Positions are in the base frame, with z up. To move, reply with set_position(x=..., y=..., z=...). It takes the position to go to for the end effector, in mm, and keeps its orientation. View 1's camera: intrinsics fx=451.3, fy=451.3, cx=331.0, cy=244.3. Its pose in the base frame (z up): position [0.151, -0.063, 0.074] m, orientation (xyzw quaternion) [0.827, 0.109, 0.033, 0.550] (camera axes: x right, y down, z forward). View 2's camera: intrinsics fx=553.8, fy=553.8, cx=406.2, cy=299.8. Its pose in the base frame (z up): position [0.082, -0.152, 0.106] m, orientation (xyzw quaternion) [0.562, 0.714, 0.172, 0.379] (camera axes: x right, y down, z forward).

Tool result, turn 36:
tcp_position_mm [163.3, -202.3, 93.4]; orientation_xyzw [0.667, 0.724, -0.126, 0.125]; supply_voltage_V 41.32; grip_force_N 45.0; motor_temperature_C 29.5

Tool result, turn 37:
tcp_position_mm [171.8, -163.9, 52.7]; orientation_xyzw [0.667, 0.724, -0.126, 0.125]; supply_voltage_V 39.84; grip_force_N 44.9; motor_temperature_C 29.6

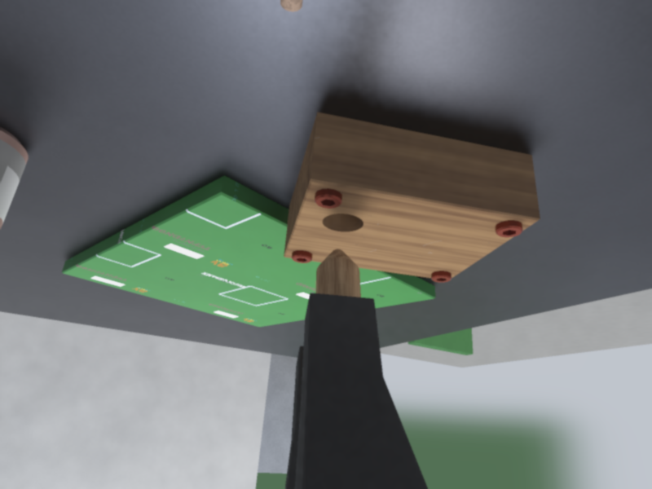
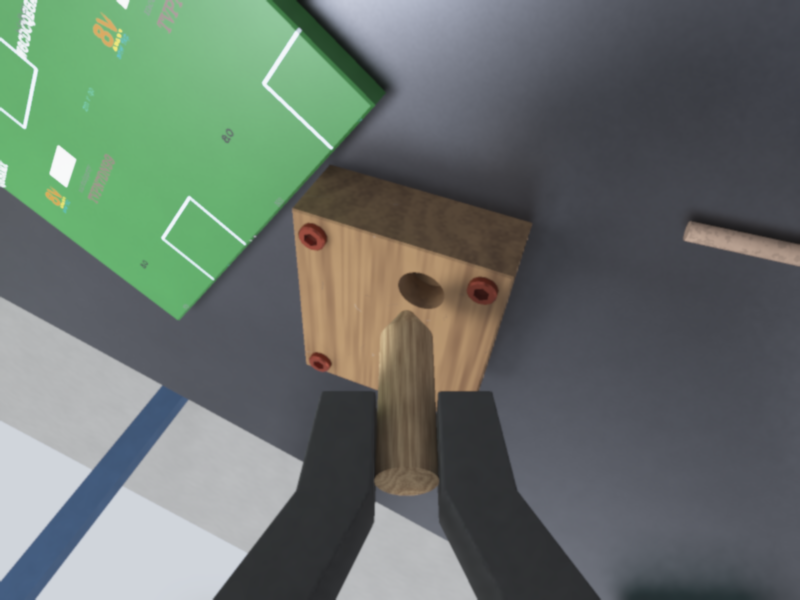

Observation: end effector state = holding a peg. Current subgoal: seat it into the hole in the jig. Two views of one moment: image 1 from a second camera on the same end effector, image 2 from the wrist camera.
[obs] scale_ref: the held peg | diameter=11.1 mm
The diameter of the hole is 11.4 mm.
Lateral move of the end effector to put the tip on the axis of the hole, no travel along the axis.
set_position(x=172.6, y=-163.6, z=52.7)
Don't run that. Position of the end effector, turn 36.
[163.3, -202.3, 93.4]
